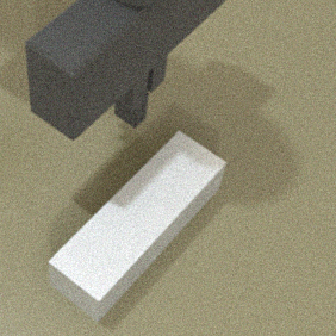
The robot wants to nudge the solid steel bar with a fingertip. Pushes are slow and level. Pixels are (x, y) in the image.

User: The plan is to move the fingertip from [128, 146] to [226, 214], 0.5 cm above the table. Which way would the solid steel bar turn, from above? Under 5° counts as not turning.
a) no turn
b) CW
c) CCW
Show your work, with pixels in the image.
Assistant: In the image, it goes mostly right.
The center of mass is at [140, 222]. Projected to the push's height, it's at [138, 230].
The push's line passes above the center of mass.
Pushing right, above the center of mass, turns it clockwise.
Answer: b
